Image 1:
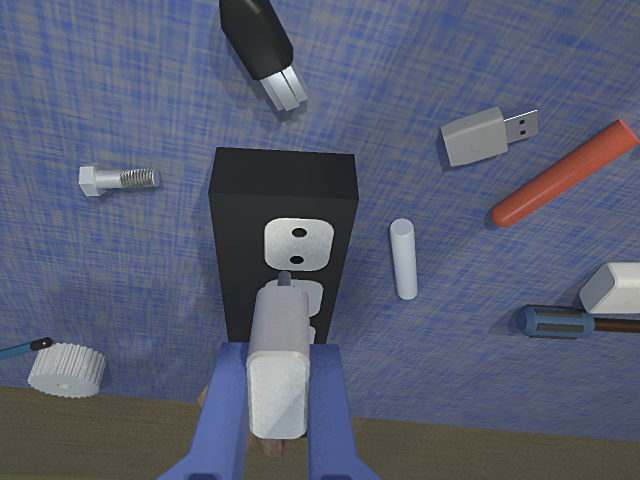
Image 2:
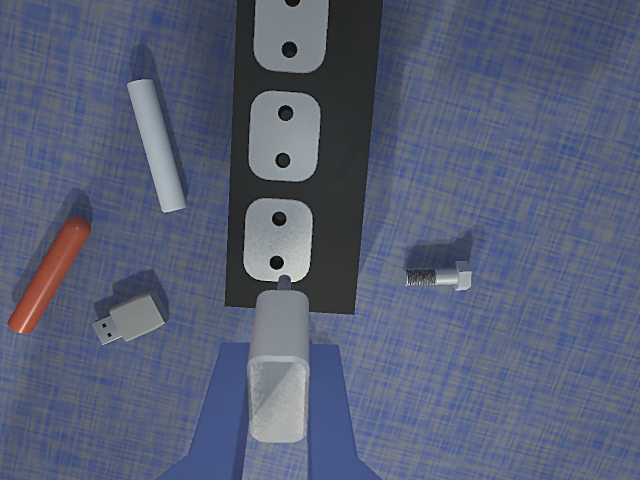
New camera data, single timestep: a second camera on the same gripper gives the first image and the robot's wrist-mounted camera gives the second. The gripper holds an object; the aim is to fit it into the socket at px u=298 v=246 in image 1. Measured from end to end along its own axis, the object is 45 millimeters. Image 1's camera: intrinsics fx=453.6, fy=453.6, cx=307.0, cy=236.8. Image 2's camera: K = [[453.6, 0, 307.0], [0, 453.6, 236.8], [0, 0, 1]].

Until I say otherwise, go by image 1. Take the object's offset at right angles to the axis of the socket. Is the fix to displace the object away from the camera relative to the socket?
Yes

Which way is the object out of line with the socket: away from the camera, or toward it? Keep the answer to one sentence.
It is out of line toward the camera.

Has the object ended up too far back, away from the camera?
No

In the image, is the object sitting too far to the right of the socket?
No

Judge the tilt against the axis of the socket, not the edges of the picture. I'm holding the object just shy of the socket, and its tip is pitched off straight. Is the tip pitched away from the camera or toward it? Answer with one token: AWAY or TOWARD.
AWAY

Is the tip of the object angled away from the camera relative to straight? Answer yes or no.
yes

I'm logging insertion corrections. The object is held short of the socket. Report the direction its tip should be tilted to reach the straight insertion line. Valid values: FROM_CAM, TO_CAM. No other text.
TO_CAM

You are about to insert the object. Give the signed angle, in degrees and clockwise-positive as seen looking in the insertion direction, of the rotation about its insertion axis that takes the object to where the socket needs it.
+2°

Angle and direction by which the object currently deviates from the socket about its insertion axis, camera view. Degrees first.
2° counterclockwise

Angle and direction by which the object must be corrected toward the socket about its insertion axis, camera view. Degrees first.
2° clockwise
